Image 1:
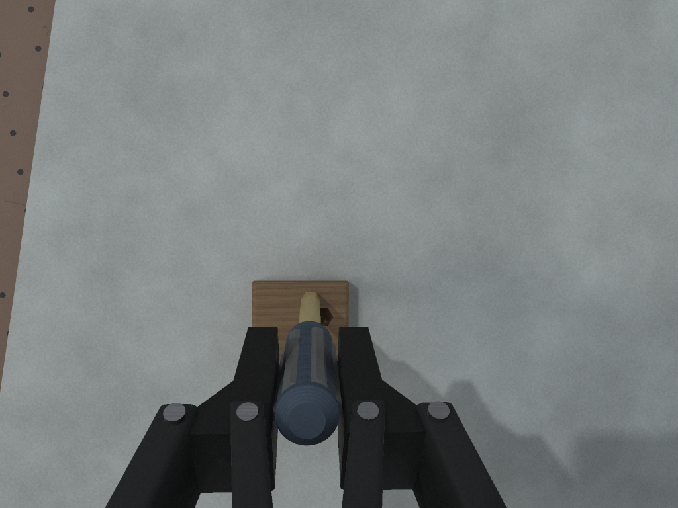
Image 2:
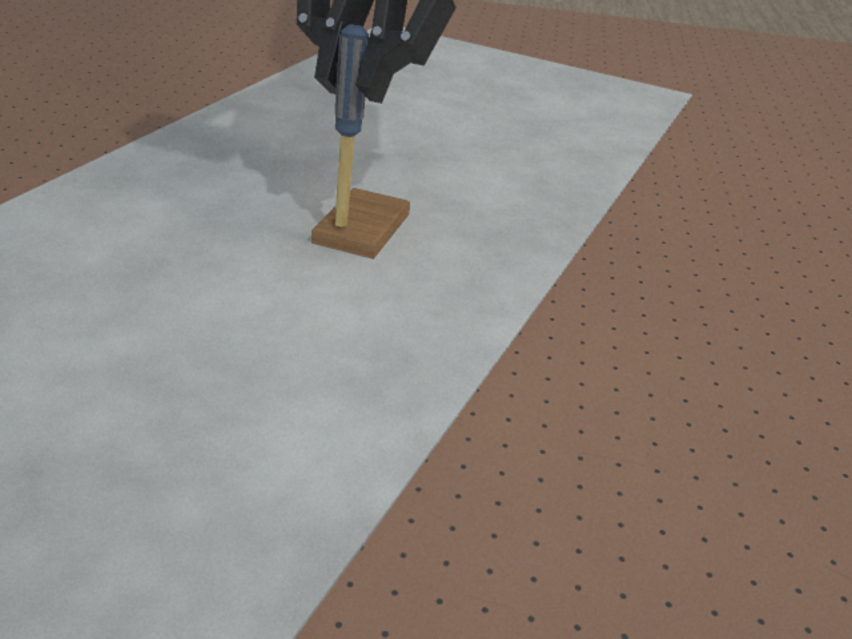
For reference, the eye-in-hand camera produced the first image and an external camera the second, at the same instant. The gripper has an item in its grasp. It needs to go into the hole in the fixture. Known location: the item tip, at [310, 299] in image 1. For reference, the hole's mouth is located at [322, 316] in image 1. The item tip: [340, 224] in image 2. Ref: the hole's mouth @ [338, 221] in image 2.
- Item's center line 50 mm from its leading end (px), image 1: [309, 338]
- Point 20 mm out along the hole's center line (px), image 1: [323, 323]
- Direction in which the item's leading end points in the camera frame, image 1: [-0.04, -0.16, 0.99]
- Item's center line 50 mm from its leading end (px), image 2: [347, 137]
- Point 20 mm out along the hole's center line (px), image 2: [338, 189]
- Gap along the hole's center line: 2.5 mm
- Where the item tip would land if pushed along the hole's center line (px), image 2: [340, 228]
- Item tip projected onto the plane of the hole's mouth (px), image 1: [310, 298]
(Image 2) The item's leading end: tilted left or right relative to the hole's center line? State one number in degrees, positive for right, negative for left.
-4
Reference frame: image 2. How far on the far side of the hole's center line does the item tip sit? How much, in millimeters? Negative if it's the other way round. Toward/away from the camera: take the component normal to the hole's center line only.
-8.5
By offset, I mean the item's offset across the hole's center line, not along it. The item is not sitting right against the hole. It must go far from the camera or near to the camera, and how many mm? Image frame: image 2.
Far from the camera, by 8.5 mm.
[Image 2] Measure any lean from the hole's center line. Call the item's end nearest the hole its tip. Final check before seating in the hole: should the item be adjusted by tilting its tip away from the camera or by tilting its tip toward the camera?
It should be adjusted by tilting its tip 8° away from the camera.
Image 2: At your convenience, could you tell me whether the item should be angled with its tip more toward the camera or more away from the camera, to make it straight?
Away
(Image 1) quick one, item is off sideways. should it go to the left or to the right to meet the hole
to the right
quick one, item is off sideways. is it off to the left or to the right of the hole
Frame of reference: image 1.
to the left
